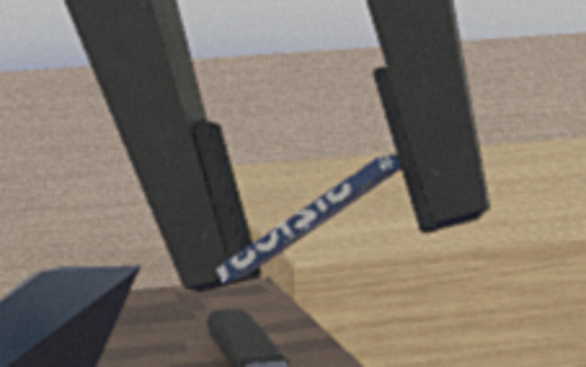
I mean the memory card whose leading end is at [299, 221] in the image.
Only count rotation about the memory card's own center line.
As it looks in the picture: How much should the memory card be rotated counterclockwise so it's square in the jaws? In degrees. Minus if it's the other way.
-19.2
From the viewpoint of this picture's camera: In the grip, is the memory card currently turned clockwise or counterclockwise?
Counterclockwise
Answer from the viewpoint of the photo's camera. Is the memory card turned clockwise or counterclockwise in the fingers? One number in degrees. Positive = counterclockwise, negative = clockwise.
19.2
